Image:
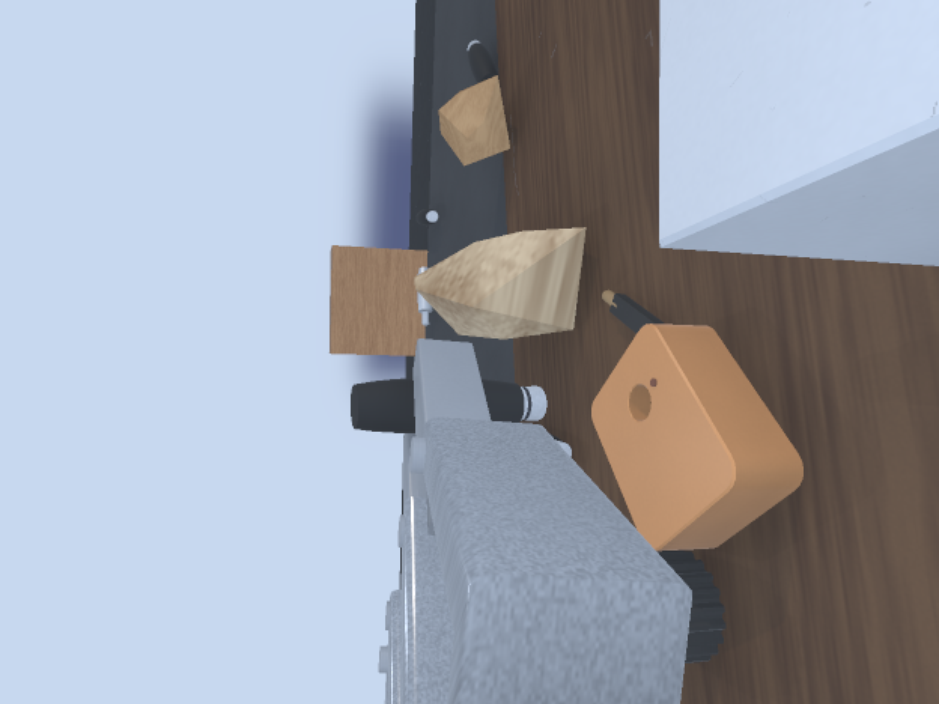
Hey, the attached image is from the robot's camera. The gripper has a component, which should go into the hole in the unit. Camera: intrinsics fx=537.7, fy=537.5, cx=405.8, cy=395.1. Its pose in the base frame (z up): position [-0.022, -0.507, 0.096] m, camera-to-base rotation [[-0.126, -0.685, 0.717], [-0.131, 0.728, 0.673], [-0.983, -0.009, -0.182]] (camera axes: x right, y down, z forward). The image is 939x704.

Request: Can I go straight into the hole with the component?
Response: Not yet. Tilt the component's tail end 5° away from the camera, pivoting on its tip. Shift the component 2.0 mm away from the camera. Then push it straight in.
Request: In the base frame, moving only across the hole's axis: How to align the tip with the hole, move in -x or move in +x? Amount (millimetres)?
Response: +x, 1.6 mm
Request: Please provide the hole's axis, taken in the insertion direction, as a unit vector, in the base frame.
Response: [0.00, 0.00, -1.00]
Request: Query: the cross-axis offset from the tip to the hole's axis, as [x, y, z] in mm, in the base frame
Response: [1.6, 1.2, 0.0]
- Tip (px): (538, 403)
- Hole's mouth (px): (639, 402)
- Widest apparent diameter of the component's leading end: 34 px
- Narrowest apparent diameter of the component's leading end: 17 px
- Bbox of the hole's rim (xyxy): [628, 384, 650, 421]
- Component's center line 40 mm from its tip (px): (369, 406)
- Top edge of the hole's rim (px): (639, 384)
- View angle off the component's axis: 60°
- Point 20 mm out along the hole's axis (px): (563, 402)
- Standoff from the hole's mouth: 27.2 mm
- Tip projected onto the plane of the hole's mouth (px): (644, 403)
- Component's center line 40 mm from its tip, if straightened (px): (366, 402)
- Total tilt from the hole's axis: 6°
